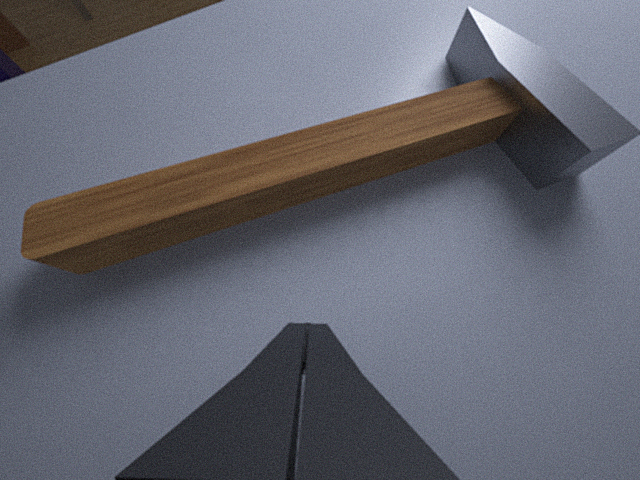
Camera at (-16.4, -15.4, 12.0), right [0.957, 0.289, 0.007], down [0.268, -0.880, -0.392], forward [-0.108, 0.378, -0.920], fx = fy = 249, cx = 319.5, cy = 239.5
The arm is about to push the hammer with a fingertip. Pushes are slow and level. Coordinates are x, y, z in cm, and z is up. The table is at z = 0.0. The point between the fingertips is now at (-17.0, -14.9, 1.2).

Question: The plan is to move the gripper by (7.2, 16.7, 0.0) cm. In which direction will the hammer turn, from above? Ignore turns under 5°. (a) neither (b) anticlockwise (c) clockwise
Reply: c

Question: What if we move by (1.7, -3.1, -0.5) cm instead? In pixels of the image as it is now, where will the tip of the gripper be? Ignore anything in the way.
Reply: (325, 425)
